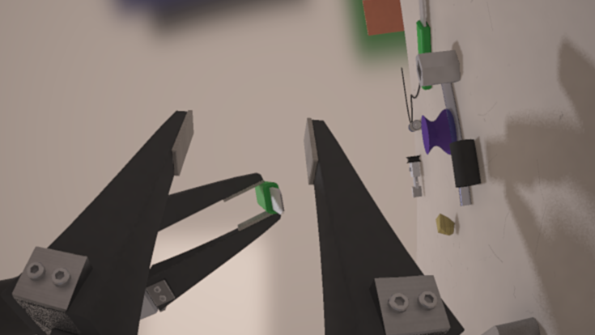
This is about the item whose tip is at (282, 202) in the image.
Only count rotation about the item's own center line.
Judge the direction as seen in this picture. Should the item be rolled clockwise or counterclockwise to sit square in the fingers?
counterclockwise
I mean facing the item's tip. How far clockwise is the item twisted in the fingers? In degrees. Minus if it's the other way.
17
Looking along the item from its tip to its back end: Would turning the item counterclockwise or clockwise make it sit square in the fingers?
counterclockwise
